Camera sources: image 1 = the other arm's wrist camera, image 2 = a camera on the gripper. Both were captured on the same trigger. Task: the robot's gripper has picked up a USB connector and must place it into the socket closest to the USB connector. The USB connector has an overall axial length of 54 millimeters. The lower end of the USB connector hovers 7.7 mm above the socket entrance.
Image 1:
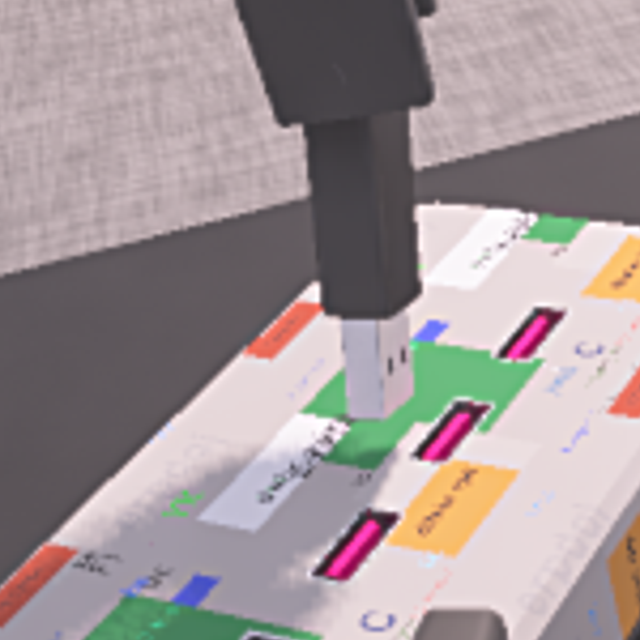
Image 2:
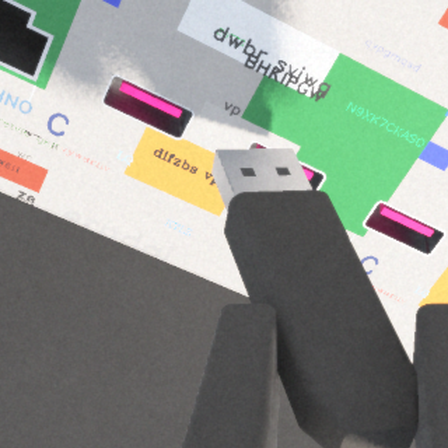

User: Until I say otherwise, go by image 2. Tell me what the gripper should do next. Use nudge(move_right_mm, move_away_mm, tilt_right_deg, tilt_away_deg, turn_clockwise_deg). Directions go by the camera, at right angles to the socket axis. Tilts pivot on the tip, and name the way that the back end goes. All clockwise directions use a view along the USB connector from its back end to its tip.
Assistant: nudge(4.7, 6.0, -20, -7, 17)

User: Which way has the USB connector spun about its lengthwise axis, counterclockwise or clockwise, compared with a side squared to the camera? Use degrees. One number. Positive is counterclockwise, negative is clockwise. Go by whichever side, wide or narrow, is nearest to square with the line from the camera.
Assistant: -29

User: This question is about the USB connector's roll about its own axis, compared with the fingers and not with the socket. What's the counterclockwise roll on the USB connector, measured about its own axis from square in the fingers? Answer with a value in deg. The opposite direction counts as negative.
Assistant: -13
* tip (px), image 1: (382, 406)
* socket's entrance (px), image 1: (451, 431)
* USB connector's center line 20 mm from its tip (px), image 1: (367, 236)
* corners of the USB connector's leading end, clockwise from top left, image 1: (348, 419), (379, 392), (415, 394), (386, 421)
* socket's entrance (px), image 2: (282, 171)
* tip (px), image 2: (252, 160)
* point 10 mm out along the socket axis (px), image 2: (279, 206)
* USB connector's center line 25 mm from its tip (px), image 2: (303, 275)
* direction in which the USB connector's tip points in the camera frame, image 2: [-0.32, -0.73, 0.61]
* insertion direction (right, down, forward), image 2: [0.00, -0.66, 0.75]
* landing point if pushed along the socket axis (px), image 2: (255, 134)
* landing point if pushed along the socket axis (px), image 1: (398, 457)

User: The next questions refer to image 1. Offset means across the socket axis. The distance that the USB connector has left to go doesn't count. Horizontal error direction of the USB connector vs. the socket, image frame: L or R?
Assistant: L

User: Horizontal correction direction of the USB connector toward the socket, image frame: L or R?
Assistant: R
